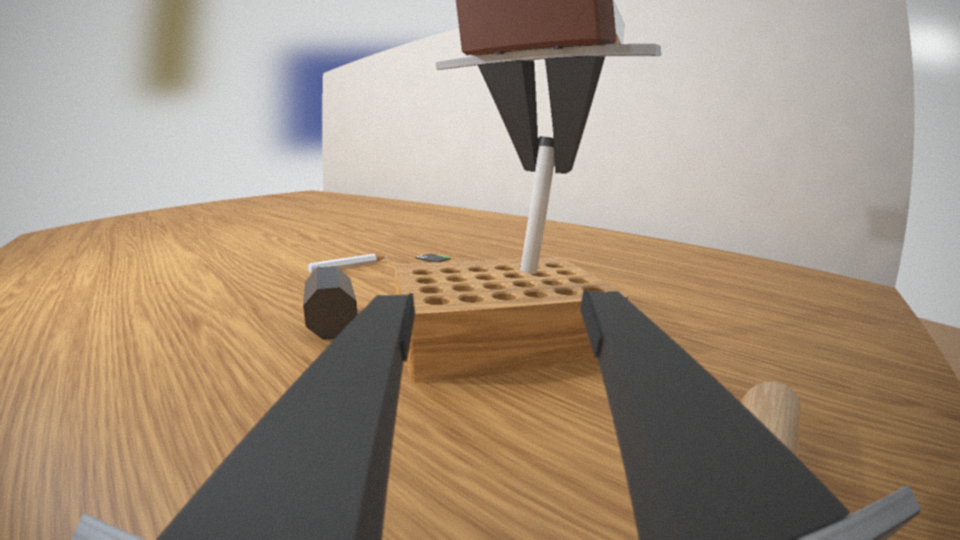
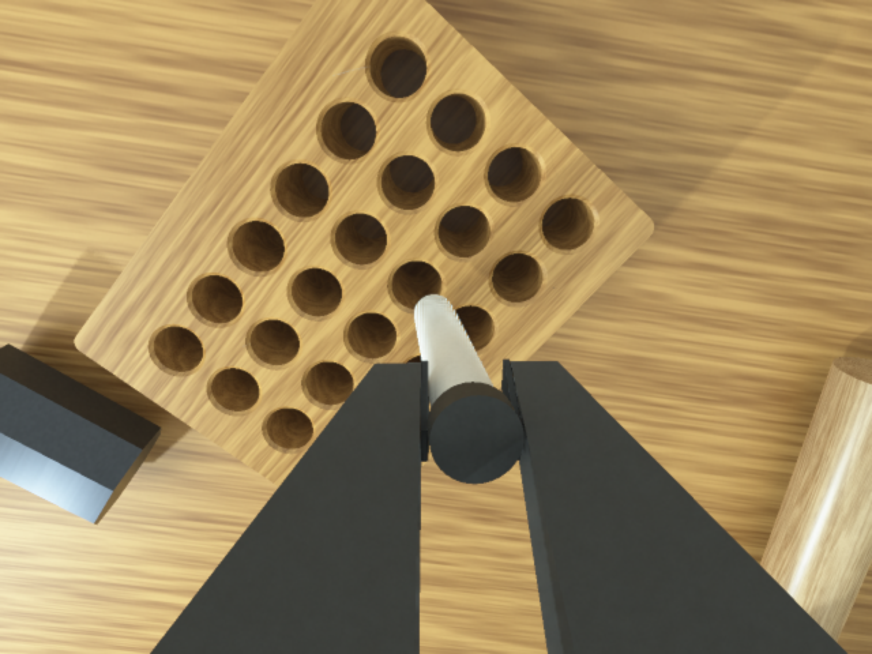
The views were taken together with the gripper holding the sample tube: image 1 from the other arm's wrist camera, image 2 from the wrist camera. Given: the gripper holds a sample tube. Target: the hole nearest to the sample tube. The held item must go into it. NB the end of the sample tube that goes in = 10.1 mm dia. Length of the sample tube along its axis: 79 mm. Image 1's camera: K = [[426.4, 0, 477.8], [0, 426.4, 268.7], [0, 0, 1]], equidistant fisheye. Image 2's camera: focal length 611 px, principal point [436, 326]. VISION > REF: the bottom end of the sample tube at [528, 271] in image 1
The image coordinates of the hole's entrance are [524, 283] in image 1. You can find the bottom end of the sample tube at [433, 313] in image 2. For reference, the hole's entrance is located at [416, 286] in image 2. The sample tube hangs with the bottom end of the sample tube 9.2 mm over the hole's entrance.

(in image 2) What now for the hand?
Swing the sample tube's tail end 4 degrees to the left and 7 degrees further from the camera, pivoting on its tip. Shift the sample tube 4.6 mm to the left and 4.2 mm nearer to the camera. Then push it straight in.
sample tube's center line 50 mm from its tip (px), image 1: [542, 187]
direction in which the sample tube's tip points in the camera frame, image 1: [-0.14, 0.97, 0.21]
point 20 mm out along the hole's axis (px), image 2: [414, 310]
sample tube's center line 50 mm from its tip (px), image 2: [453, 372]
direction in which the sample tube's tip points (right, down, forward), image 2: [-0.07, -0.23, 0.97]
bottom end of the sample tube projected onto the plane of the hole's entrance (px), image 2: [433, 302]
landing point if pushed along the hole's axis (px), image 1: [527, 286]

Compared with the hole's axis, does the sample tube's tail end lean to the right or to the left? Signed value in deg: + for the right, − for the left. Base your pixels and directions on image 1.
6

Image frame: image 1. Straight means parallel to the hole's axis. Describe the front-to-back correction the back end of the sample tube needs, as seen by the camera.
Leaning toward the camera

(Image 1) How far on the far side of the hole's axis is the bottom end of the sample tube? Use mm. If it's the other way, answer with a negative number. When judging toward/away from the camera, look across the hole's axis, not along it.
-6.0

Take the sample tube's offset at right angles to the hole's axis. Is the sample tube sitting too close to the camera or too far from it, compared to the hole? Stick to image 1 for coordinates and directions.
Too close
